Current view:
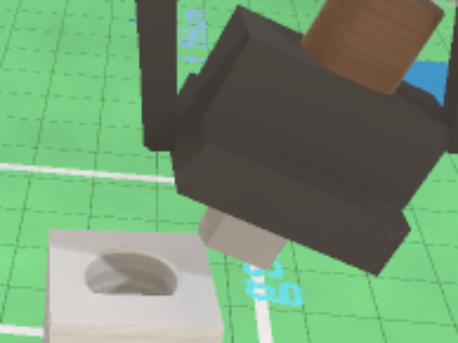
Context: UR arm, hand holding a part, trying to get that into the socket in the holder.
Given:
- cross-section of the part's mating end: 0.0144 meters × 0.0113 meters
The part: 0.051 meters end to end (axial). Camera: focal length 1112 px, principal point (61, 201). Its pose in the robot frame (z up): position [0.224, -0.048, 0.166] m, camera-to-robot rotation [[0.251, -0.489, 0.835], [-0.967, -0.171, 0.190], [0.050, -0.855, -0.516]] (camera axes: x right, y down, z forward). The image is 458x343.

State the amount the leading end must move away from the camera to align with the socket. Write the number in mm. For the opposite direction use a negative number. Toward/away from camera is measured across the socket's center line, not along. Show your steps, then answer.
Leading end at (233, 246), socket at (131, 275)
Gap along the axis ≈ 6.8 mm
Pushed straight in, it lands at (228, 278)
Its miss has a component of 9.9 px away from the camera
Scale that way ≈ 3.22 px/mm
Offset = 9.9 / 3.22 = 3.1 mm
=> -3.1
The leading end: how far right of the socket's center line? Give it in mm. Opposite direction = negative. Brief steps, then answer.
Leading end at (233, 246), socket at (131, 275)
Gap along the axis ≈ 6.8 mm
Pushed straight in, it lands at (228, 278)
Its miss has a component of 96.4 px right
Scale that way ≈ 5.72 px/mm
Offset = 96.4 / 5.72 = 16.9 mm
=> 16.9
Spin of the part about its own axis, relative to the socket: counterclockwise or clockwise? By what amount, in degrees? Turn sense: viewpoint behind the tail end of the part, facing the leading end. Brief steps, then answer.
Across its leading end, its midline runs from (198, 232) to (267, 260)
Matched to the socket, that would run from (198, 232) to (267, 259)
So it's rolled about 2° clockwise
=> Clockwise, 2°
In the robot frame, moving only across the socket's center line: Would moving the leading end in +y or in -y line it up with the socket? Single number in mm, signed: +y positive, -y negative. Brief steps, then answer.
Move right ≈ -16.8 mm, along [0.09, -1.00, 0.00]
Move away from the camera ≈ -3.1 mm, along [1.00, 0.09, 0.00]
y: -16.8 × -1.0 + -3.1 × 0.09 = 16.5 mm
=> 16.5
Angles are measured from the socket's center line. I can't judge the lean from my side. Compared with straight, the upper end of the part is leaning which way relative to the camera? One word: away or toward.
away
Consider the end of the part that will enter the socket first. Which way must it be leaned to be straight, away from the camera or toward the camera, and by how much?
Away from the camera, 5°
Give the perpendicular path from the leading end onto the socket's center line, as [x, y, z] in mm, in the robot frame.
[-4.6, 16.5, 0.0]
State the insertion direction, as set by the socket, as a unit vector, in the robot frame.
[0.00, 0.00, -1.00]
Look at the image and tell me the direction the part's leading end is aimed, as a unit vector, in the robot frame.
[-0.11, 0.36, -0.93]
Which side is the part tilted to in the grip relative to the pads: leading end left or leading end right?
Left
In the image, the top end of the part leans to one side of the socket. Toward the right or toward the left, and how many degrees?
Toward the right, 21°
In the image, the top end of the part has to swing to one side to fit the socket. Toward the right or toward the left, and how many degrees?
Toward the left, 21°
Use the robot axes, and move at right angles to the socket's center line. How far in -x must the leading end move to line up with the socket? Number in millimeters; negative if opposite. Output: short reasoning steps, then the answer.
Move right ≈ -16.8 mm, along [0.09, -1.00, 0.00]
Move away from the camera ≈ -3.1 mm, along [1.00, 0.09, 0.00]
x: -16.8 × 0.09 + -3.1 × 1.0 = -4.6 mm
=> 4.6
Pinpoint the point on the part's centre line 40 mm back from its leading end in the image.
(358, 50)
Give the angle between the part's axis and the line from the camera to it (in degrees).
66°
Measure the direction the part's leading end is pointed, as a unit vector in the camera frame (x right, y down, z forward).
[-0.42, 0.79, 0.45]
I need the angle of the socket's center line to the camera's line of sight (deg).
55°
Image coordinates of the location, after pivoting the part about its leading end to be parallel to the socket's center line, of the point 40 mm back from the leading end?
(266, 30)
